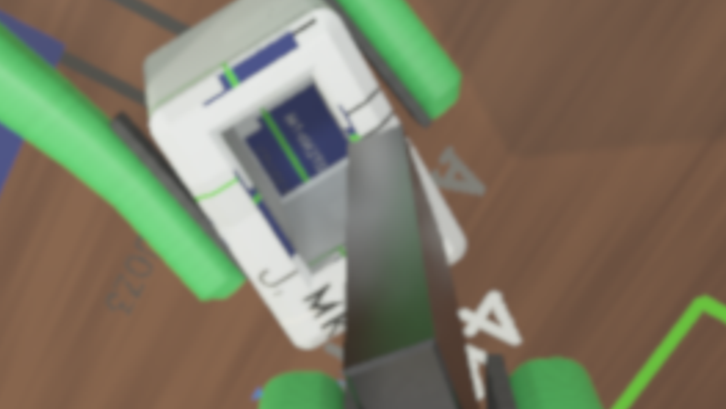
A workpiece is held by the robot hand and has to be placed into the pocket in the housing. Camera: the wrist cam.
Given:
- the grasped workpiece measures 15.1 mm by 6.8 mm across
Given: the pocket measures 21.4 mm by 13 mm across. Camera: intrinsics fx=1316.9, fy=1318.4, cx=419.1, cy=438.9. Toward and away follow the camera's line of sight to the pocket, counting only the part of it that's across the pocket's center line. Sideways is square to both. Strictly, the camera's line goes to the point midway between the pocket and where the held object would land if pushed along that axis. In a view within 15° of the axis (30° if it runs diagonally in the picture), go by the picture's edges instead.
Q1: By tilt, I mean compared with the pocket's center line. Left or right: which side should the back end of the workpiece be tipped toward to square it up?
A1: Right
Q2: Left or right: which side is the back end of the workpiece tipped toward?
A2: Left
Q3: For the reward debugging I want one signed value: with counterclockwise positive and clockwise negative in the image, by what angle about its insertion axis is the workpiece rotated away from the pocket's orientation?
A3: -10°
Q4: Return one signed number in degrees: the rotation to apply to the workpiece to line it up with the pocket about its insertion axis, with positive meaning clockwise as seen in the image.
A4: -10
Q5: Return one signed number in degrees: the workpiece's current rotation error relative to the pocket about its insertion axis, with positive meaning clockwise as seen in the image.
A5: 10
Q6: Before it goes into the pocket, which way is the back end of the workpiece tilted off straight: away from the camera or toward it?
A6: The back end is tilted 7° toward the camera.
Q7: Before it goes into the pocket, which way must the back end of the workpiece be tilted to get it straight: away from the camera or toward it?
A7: The back end must be tilted 7° away from the camera.
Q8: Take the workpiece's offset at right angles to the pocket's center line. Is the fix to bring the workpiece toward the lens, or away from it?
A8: Toward the lens, 5.4 mm.
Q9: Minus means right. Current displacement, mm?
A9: -7.9 mm
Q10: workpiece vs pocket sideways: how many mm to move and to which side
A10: 7.9 mm, left
